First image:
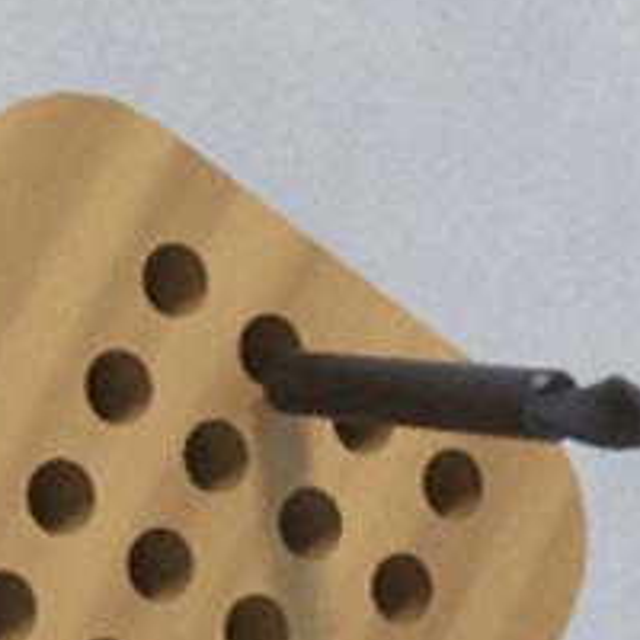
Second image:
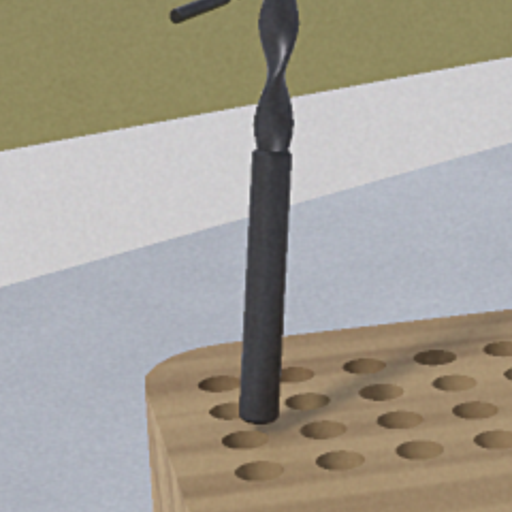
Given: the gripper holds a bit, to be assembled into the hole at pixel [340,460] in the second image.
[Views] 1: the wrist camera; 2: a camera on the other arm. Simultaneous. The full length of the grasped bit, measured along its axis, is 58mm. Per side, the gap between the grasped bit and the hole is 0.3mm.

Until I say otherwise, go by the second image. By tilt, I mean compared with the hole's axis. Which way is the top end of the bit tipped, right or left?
It's tipped right.
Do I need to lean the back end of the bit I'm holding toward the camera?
Yes.
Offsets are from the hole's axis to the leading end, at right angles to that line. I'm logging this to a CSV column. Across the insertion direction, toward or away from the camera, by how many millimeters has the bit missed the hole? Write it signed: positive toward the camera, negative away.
-7.6
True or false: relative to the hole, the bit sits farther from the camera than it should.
True
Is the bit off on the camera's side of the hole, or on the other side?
the other side
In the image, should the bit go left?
No
